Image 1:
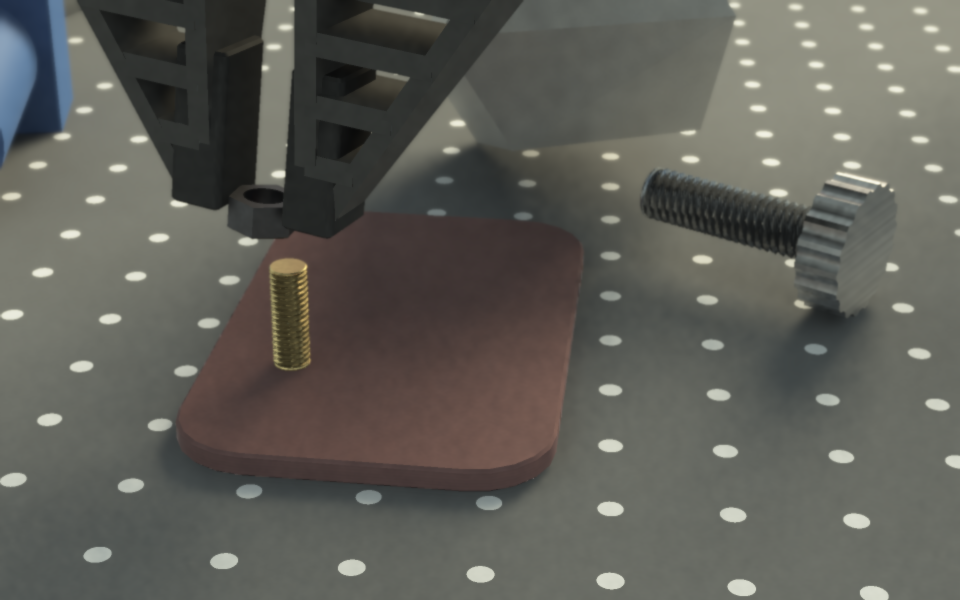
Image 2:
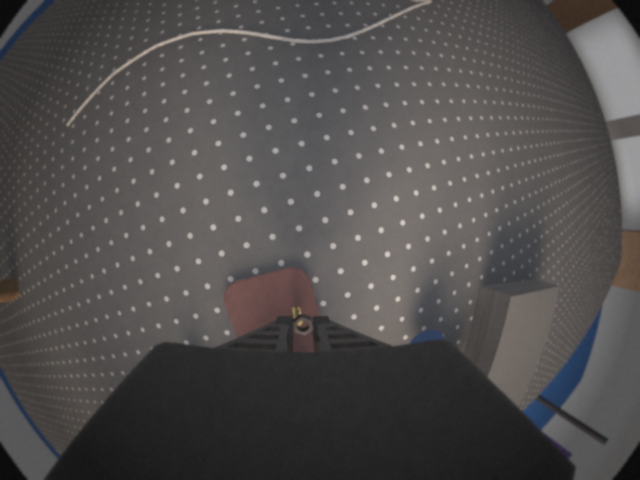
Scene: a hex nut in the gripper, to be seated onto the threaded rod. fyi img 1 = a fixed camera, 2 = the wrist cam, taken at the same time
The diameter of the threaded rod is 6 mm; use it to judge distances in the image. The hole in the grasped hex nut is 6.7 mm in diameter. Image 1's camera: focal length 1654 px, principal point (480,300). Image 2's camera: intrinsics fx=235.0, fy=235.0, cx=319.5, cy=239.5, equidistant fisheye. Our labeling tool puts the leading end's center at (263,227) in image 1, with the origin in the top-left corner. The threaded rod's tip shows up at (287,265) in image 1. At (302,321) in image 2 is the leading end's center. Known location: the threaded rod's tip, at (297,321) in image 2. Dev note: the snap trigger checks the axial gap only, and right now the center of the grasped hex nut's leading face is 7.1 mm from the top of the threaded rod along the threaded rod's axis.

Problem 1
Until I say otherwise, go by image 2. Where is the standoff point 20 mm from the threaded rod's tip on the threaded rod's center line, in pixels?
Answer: (300,337)
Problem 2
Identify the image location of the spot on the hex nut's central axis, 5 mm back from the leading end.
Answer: (303,326)
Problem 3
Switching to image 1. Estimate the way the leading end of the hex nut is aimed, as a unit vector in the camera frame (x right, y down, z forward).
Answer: [-0.11, 0.91, 0.40]
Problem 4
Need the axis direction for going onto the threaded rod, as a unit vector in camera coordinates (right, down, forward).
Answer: [-0.01, 0.90, 0.44]
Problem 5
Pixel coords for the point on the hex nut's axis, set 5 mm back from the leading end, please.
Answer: (265,196)
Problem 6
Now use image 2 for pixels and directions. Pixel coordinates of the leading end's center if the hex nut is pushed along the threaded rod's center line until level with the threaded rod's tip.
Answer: (301,316)
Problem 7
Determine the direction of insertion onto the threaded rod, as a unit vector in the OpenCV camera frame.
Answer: [-0.15, -0.07, 0.99]
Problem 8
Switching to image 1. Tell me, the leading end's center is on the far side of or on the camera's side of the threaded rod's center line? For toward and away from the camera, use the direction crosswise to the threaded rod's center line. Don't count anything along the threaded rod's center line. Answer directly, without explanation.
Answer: Camera's side
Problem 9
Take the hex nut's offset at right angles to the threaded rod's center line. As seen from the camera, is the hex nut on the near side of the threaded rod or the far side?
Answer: near
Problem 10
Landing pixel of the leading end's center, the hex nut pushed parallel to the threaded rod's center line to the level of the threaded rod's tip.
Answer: (265,270)
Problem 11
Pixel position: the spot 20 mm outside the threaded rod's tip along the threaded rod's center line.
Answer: (282,143)
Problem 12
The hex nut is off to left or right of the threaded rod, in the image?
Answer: Left
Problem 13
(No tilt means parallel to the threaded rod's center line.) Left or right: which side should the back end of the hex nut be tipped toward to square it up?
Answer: Left
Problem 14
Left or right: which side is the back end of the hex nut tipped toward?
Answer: Right
